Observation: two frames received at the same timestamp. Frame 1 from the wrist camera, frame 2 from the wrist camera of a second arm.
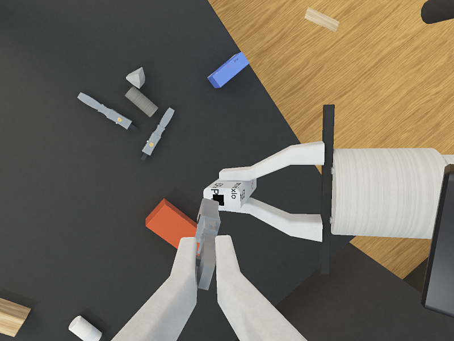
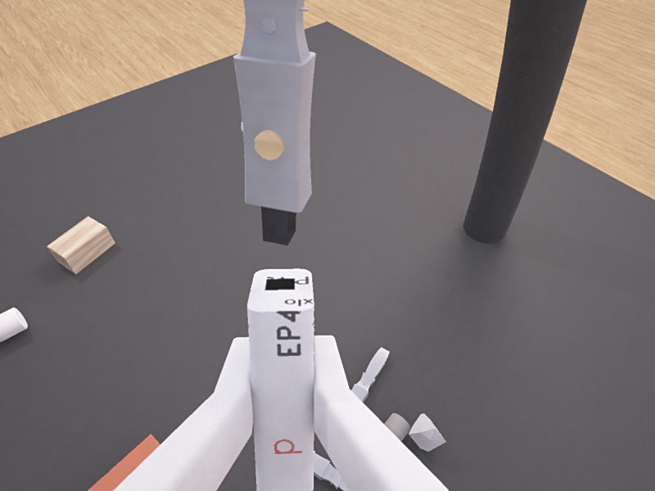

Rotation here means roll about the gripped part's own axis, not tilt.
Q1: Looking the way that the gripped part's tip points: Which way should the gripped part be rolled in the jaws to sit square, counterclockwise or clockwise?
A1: Counterclockwise

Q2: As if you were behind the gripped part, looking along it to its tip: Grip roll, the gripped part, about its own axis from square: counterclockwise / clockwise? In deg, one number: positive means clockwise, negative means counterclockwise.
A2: 17.4
